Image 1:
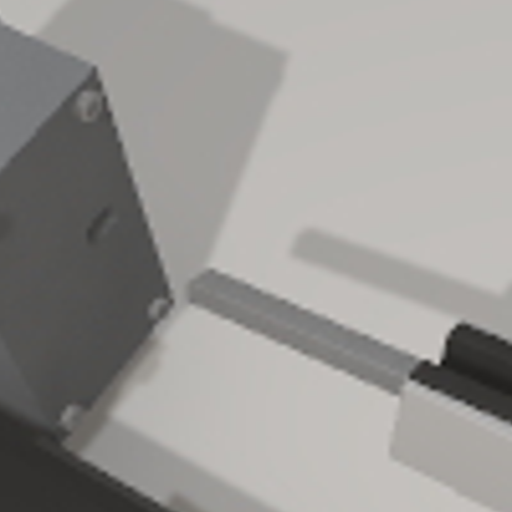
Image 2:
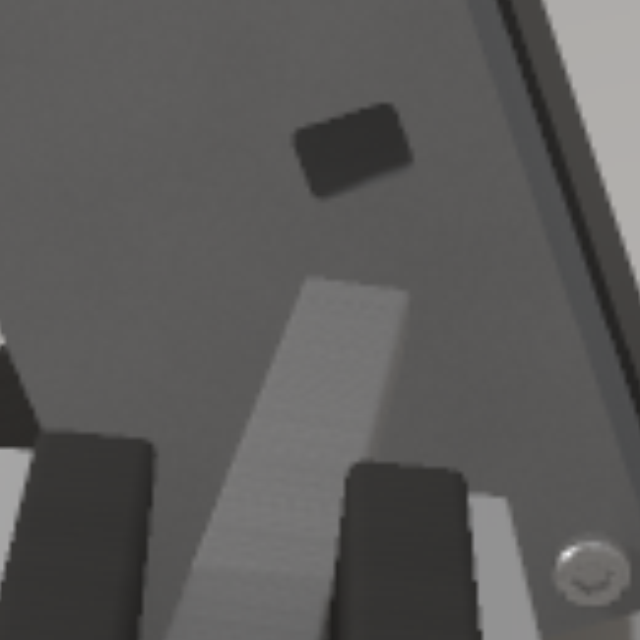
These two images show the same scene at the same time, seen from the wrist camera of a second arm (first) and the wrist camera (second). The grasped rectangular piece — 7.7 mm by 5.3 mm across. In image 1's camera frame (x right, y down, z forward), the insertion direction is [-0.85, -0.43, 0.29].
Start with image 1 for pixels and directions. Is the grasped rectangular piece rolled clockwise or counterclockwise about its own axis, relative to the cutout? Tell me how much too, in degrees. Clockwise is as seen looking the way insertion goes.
Clockwise, 26°

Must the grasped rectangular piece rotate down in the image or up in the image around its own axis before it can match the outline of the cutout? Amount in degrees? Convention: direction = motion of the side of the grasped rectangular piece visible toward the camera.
Down, 26°

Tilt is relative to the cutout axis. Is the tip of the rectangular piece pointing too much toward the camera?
No

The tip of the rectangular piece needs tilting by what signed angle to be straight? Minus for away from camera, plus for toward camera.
+7°

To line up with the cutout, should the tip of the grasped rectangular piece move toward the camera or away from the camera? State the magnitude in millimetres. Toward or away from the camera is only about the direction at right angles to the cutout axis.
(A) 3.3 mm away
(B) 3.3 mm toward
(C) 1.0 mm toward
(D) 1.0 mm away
B
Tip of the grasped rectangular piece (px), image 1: [199, 285]
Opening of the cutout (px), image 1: [100, 226]
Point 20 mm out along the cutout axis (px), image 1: [177, 264]
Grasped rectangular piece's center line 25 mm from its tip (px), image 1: [296, 327]
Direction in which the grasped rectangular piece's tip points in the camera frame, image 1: [-0.83, -0.38, 0.40]
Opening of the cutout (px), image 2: [353, 151]
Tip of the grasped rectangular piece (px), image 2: [353, 318]
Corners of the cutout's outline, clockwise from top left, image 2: [288, 132], [392, 99], [418, 171], [314, 203]
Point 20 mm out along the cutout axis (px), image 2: [342, 245]
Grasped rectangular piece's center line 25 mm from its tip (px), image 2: [317, 433]
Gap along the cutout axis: 25.1 mm
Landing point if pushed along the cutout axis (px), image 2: [366, 194]
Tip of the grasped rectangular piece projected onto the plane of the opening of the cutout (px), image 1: [104, 237]

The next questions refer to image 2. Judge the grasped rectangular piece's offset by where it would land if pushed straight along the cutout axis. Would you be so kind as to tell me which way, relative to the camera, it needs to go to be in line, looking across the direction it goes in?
Toward the camera

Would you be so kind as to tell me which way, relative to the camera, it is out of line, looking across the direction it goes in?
Away from the camera
